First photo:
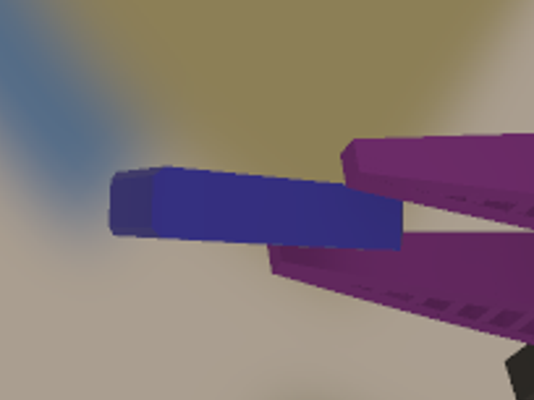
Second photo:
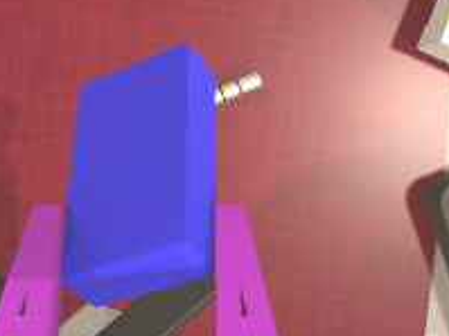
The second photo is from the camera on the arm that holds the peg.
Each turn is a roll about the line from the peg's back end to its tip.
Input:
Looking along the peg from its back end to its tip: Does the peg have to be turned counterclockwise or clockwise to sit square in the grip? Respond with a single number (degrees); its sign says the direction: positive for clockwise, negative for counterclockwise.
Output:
+29
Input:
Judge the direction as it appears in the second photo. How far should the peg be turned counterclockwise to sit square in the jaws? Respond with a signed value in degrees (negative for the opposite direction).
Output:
-29
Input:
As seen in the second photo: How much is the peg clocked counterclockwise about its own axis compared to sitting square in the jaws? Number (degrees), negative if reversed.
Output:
+29
